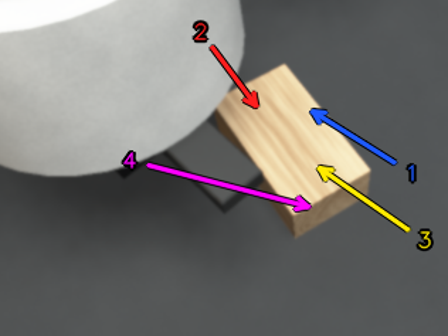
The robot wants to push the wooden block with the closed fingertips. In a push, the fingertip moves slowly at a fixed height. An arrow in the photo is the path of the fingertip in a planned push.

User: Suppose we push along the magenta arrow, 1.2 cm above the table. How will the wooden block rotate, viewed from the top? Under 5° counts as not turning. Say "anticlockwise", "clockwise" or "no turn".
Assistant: anticlockwise
